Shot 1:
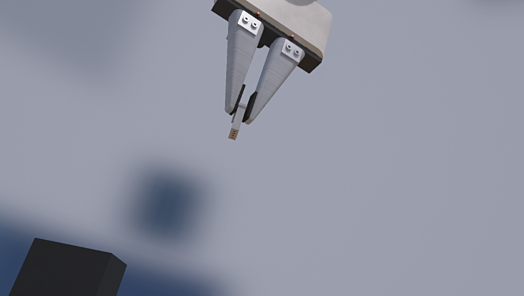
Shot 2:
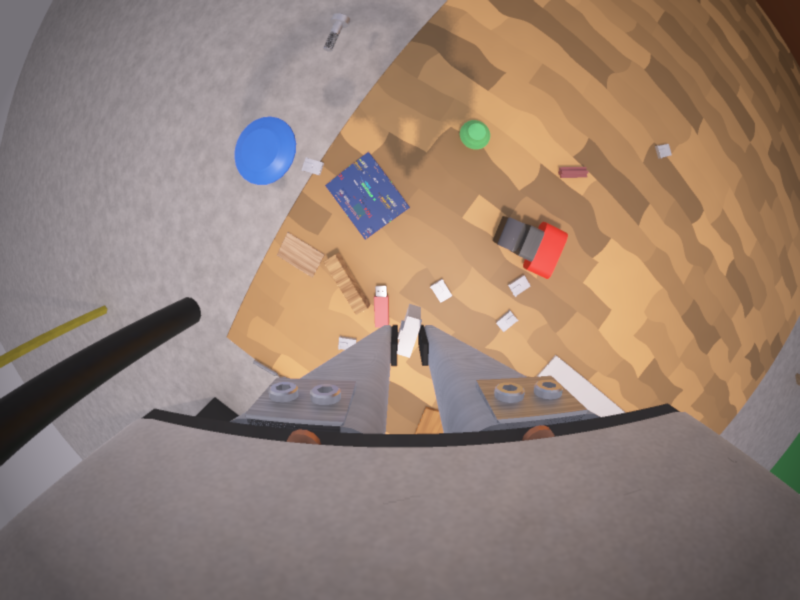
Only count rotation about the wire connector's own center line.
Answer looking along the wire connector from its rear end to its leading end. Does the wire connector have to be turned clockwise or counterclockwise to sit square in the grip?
Counterclockwise
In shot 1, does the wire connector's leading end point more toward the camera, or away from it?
Toward
